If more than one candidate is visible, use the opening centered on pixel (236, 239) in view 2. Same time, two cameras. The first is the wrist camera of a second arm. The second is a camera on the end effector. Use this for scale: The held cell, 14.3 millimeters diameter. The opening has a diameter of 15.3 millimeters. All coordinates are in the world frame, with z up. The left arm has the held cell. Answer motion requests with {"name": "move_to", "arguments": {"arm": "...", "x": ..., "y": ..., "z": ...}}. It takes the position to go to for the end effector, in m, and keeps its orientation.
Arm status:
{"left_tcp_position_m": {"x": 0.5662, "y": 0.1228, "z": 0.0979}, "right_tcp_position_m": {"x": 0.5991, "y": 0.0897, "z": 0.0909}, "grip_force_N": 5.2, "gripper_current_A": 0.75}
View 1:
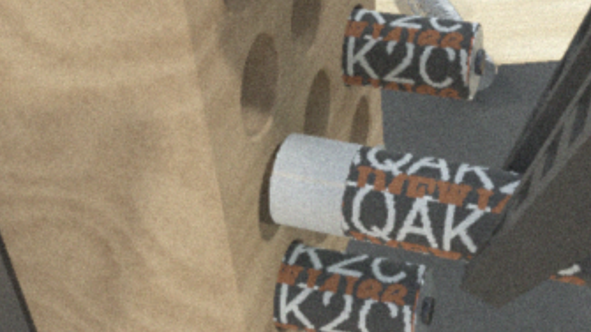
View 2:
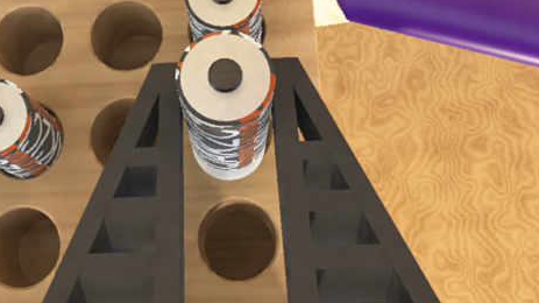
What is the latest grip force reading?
5.2 N
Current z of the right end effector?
0.0909 m
